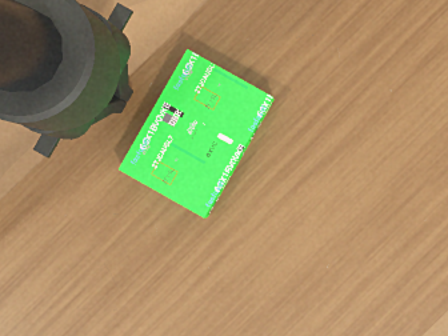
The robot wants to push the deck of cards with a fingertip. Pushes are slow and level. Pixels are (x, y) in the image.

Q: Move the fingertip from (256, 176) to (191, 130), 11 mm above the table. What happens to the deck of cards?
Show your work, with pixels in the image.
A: In the image, it goes mostly left.
The center of mass is at (197, 134).
The push's line passes through the center of mass.
Pushing left, through the center of mass, slides it with almost no turn.
Answer: It slides along with almost no turn.
